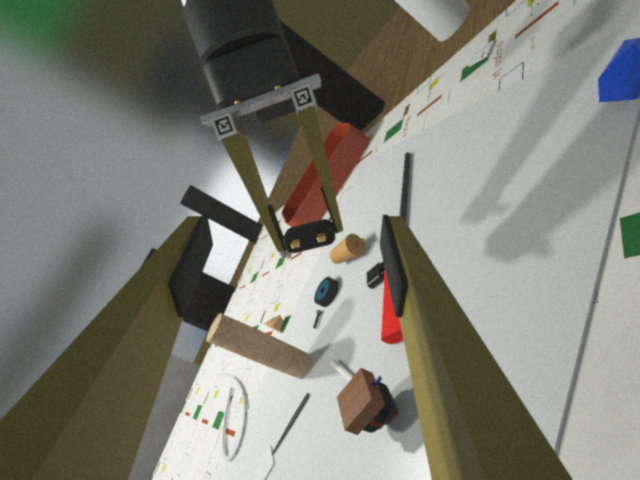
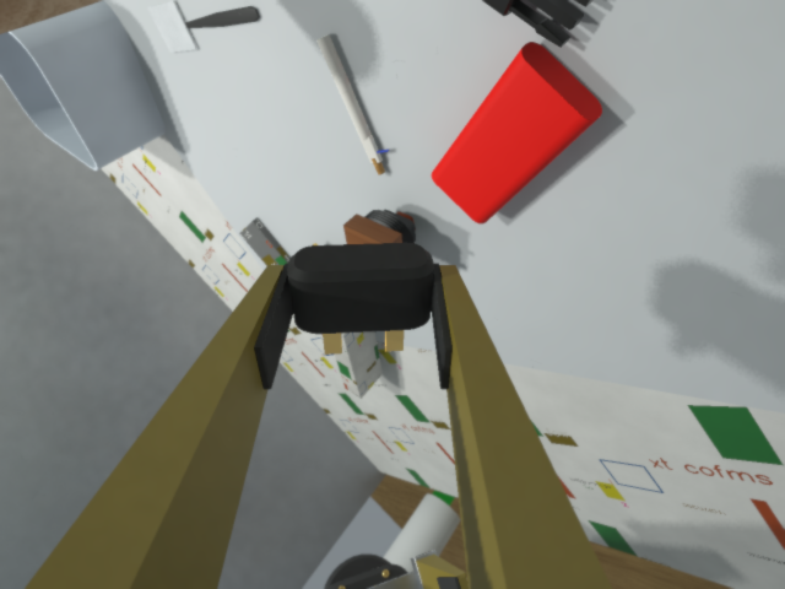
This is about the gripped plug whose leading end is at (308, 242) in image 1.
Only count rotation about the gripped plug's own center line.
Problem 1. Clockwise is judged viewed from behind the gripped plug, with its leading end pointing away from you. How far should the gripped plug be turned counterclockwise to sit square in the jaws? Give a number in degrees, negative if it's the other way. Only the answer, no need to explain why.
-5
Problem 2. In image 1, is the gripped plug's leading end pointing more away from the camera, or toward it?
Toward
